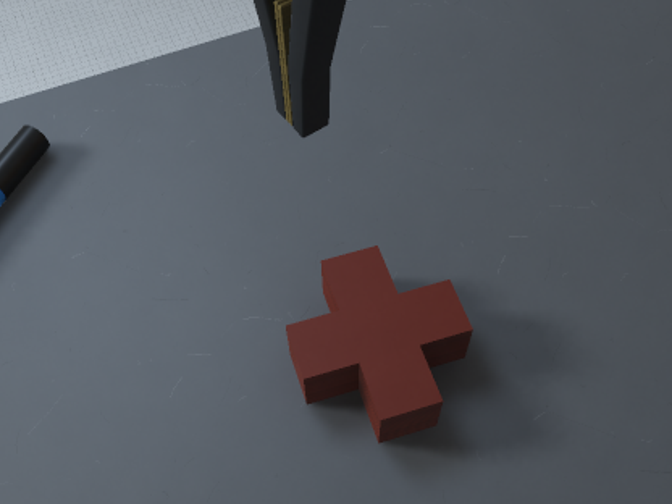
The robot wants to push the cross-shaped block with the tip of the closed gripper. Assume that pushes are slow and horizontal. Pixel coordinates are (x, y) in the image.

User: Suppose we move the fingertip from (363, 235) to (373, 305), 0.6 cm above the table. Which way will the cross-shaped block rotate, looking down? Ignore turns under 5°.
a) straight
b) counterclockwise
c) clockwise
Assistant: a
